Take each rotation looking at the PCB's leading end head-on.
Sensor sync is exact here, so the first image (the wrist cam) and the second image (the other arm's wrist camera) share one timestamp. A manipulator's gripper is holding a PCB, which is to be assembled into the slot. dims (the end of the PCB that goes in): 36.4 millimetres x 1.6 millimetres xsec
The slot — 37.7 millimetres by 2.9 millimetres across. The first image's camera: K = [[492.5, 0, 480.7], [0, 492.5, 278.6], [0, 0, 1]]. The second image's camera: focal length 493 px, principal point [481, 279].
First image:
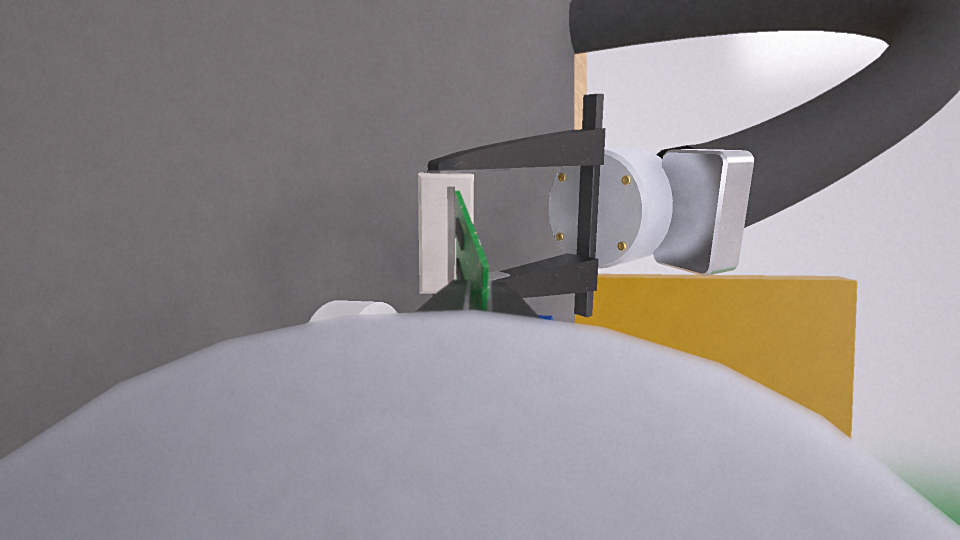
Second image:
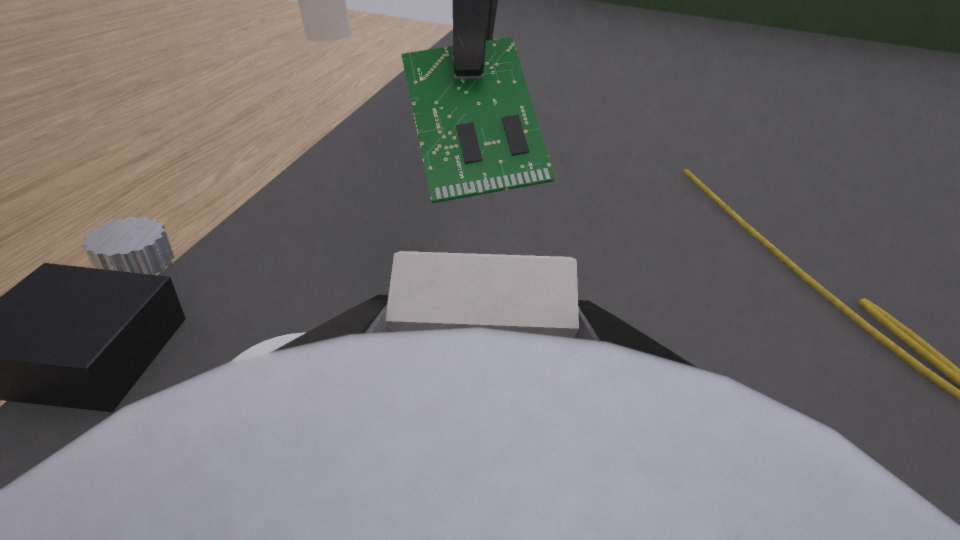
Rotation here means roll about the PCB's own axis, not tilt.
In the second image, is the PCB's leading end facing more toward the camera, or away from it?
toward
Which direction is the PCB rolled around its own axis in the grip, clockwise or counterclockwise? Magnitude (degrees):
1° clockwise
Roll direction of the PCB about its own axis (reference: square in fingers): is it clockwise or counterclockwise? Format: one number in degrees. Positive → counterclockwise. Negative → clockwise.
-1
